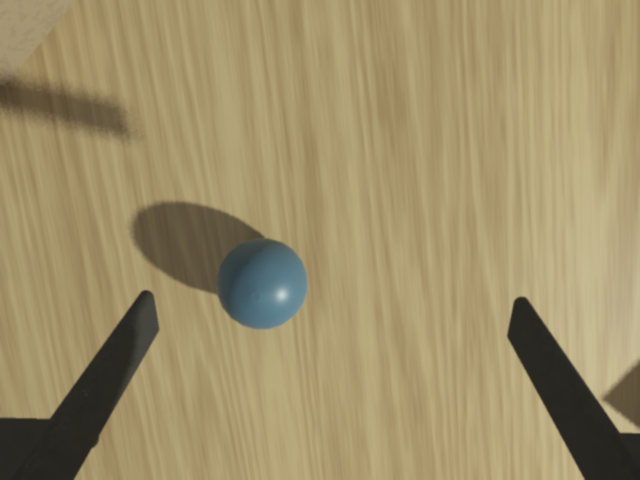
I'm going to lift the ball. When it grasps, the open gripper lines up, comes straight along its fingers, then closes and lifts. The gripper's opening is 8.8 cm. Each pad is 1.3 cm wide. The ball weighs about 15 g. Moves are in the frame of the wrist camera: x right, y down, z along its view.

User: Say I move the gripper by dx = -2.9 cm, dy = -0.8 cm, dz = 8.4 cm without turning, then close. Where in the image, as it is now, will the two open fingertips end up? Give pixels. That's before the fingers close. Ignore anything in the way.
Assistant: (155, 263) and (361, 266)

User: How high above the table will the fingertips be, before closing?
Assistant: 0.4 cm

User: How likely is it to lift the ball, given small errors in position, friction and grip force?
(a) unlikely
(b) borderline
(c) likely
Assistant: c

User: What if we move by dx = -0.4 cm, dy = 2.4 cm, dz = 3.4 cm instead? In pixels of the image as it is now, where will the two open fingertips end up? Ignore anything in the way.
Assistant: (181, 371) and (455, 376)
